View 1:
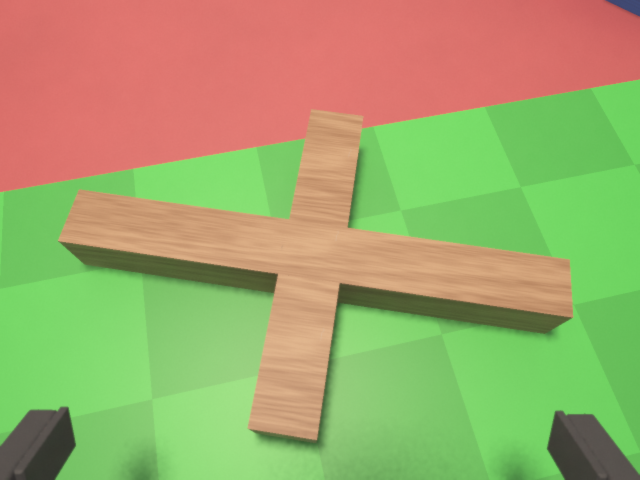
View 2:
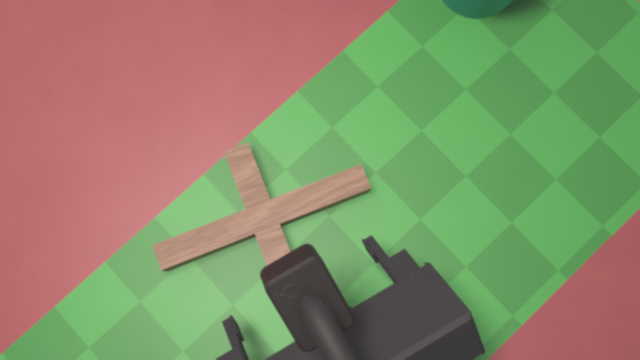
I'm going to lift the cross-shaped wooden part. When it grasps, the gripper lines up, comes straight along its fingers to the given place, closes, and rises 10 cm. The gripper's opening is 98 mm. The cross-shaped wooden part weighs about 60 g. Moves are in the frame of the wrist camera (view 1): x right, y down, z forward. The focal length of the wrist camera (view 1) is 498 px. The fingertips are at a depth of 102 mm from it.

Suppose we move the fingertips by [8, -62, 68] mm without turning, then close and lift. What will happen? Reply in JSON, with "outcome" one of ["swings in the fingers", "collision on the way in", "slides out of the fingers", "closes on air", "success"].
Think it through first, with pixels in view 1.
Open fingertips: [194, 168] and [481, 172]
Their height above the table: 21 mm
Way in: clear.
The fingers overlap it by 3 mm from their tips.
Width at the pads: 20 mm
Once gripped, the pads press on it about 15° from head-on.
Weight: about 60 g
Center of mass: [313, 262]
The pads can hold that.
Answer: {"outcome": "success"}
